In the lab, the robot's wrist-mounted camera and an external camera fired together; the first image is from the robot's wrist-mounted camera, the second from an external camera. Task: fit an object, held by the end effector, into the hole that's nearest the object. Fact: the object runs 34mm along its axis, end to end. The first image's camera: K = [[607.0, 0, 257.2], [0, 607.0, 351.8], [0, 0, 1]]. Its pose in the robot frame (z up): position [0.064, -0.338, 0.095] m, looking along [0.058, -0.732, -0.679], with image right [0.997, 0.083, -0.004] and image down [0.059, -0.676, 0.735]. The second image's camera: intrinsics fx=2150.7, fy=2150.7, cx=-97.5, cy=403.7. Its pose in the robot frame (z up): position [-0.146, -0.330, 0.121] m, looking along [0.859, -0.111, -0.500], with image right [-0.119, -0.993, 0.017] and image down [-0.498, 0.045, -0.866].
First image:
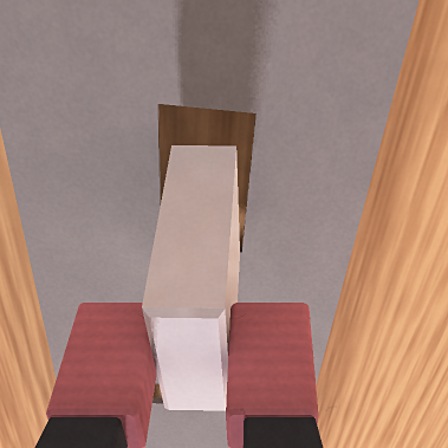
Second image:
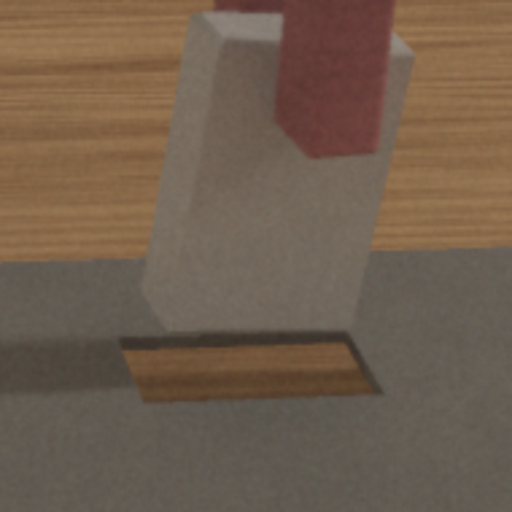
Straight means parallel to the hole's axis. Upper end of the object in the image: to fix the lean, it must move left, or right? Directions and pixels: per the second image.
left
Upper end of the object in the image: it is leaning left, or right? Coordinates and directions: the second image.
right
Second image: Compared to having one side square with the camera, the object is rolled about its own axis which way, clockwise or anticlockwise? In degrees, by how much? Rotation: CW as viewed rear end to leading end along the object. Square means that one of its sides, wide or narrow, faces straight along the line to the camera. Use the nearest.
25° anticlockwise
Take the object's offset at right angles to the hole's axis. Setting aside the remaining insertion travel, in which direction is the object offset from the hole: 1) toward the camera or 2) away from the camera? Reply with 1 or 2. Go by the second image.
2
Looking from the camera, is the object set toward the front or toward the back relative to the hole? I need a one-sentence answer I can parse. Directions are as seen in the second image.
It is set toward the back.
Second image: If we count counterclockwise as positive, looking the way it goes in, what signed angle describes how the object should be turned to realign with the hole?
-6°
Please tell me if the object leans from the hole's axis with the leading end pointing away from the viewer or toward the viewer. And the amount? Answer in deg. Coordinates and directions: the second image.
1° toward
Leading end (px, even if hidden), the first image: (209, 201)
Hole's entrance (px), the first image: (204, 185)
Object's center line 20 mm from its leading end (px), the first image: (199, 290)
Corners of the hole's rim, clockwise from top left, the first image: (157, 103), (256, 113), (242, 252), (160, 245)
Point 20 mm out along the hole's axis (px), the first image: (195, 259)
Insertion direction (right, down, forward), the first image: [0.00, -0.73, 0.68]
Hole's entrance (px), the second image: (248, 365)
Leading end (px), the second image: (243, 316)
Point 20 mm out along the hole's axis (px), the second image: (266, 203)
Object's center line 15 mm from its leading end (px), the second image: (268, 193)
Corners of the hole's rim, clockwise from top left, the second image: (117, 337), (346, 329), (384, 394), (143, 403)
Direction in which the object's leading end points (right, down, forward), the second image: [-0.10, 0.86, 0.50]
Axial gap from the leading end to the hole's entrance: 6 mm
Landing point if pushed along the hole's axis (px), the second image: (238, 360)
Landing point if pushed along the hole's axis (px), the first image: (211, 182)
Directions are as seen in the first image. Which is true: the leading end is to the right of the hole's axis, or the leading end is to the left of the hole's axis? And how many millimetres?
1 mm right
